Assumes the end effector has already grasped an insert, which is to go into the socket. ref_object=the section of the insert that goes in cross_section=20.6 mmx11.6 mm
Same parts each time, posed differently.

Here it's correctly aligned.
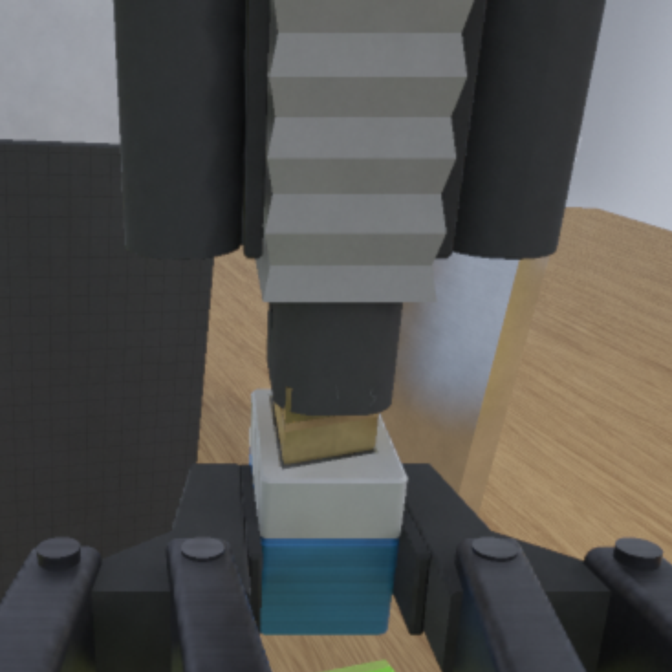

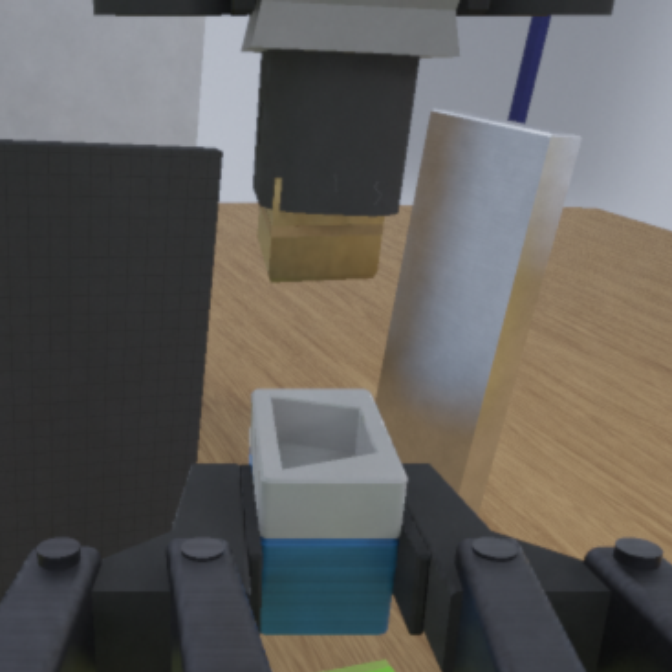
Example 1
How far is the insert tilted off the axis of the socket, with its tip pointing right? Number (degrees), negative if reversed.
-2

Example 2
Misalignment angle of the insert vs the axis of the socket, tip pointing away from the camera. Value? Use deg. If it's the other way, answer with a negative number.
-3
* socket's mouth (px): (321, 428)
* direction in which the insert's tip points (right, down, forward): [-0.04, 0.91, 0.42]

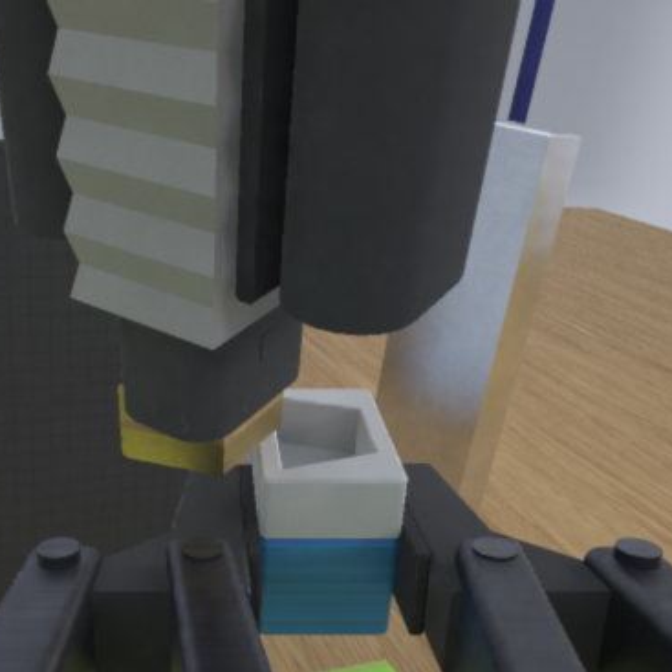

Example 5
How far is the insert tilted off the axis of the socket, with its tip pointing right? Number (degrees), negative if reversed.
-1

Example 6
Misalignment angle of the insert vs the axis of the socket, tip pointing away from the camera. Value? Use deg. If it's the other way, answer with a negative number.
+9
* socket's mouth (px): (321, 428)
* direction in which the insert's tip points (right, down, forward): [-0.01, 0.81, 0.59]

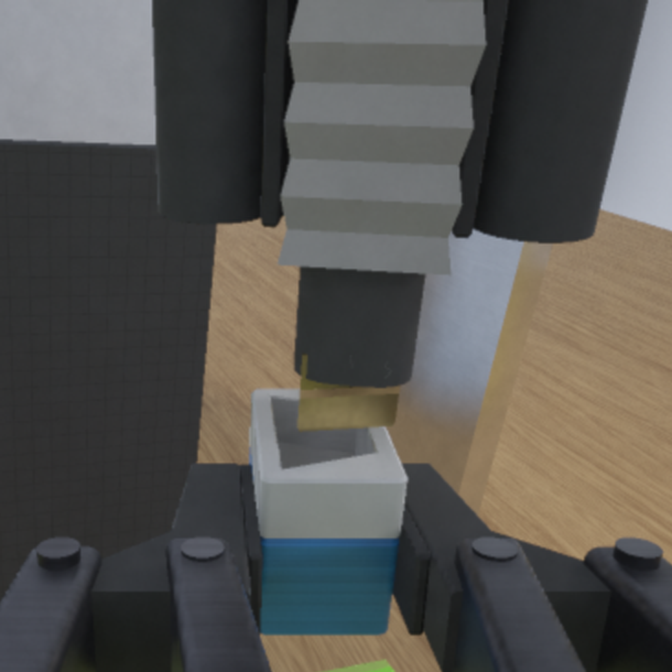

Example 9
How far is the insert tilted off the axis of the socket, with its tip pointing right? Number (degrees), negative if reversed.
-1

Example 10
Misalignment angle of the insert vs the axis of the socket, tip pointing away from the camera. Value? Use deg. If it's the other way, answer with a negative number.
-1
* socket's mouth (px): (321, 428)
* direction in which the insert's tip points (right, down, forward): [-0.01, 0.89, 0.45]

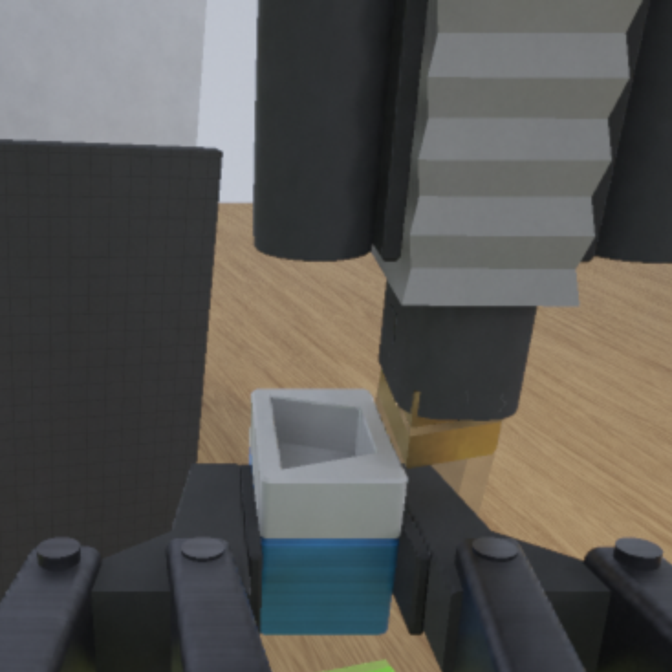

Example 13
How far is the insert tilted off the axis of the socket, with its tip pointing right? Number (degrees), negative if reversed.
0

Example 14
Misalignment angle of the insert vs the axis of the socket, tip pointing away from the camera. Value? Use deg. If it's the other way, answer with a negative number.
0
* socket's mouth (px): (321, 428)
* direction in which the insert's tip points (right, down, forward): [0.00, 0.89, 0.46]

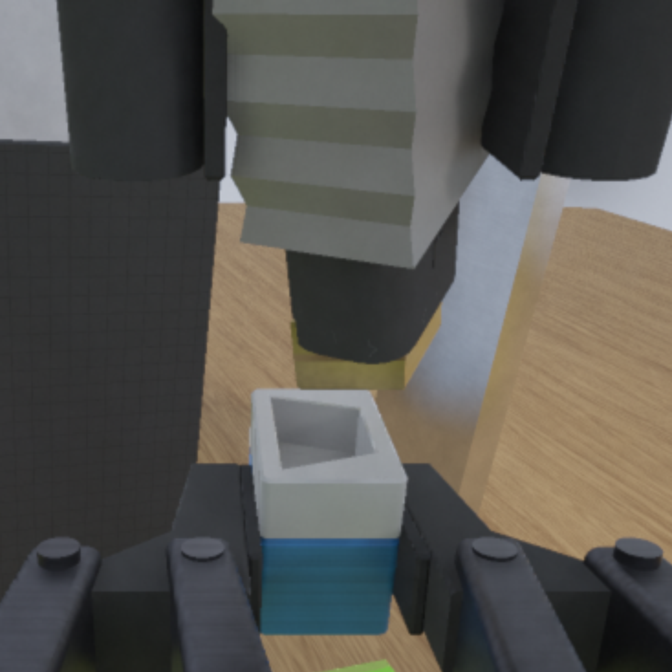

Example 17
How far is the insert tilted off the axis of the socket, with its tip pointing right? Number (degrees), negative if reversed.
+6

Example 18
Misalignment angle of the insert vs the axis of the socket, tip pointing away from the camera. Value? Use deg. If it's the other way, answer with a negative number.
+17
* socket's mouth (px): (321, 428)
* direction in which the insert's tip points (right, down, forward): [0.15, 0.72, 0.67]
